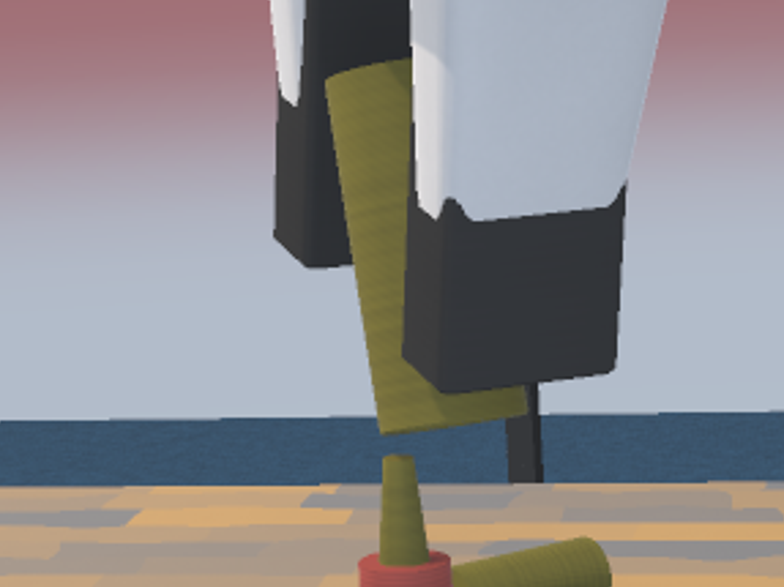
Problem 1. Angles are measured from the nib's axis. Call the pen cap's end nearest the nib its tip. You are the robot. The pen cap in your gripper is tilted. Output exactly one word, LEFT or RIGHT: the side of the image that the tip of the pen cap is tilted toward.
RIGHT

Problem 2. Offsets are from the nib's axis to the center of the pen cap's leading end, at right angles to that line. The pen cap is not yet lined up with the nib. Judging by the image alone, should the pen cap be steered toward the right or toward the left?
Toward the left

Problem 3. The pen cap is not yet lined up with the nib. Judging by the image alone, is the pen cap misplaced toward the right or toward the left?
Toward the right

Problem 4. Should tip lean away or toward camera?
away

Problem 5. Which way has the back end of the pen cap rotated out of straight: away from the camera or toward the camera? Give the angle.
Away from the camera, 13°

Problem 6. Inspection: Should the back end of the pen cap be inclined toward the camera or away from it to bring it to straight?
The back end should be inclined 13° toward the camera.
